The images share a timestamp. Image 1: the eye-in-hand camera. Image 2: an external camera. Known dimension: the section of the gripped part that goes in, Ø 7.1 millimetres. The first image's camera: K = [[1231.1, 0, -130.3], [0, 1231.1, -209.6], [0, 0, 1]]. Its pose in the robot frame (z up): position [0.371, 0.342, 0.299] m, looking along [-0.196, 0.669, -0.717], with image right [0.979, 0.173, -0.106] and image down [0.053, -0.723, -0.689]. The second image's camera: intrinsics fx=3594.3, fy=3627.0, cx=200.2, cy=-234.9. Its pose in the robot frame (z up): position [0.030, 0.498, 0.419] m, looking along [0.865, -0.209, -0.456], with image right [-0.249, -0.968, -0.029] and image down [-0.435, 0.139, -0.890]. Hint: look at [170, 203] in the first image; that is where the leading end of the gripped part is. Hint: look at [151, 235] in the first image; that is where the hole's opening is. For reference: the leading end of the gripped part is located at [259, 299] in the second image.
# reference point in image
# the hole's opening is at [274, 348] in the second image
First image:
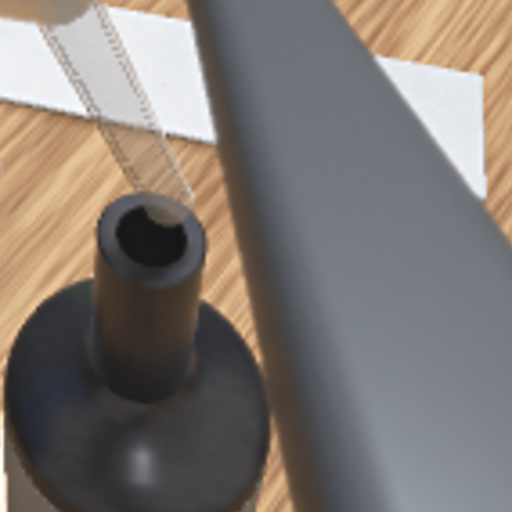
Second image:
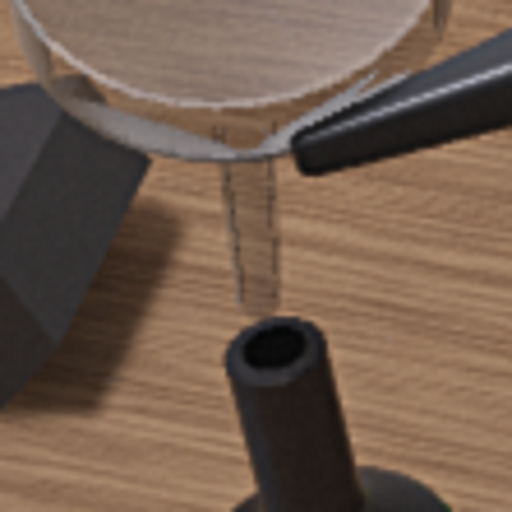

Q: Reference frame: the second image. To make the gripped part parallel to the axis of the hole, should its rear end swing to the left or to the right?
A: Left
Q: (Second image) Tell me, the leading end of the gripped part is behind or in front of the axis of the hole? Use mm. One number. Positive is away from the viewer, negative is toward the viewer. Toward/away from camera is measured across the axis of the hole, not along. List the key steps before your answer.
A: The second image: tip at [259, 299], hole at [274, 348]
The first image: tip at [170, 203], hole at [151, 235]
Let g be the gap along the axis, d the offset away from the second image's camera, and s the offset to the right in the second image
s ≈ -0.3 mm
In the second image it looks 6.1 mm out along the axis: 0.79 g + 0.62 d = 6.1
In the first image it looks 1.7 mm across the axis (right is positive): 1.0 d - 0.04 s = 1.7
Solving: g = 6.4 mm, d = 1.7 mm
So: 1.7
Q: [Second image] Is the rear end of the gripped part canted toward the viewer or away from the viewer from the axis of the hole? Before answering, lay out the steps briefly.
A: If it were straight, the gripped part would be seen about 53° from end-on
It's seen about 32° from end-on
Its rear end leans 53 - 32 = 21° toward the viewer, so its tip points away from the viewer
So: Toward
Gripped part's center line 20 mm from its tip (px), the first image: [112, 95]
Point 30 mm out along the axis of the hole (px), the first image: [168, 63]
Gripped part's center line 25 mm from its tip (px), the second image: [249, 183]
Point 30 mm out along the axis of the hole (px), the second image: [224, 151]
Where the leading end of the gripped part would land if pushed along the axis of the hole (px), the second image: [269, 340]
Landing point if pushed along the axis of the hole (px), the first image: [166, 237]
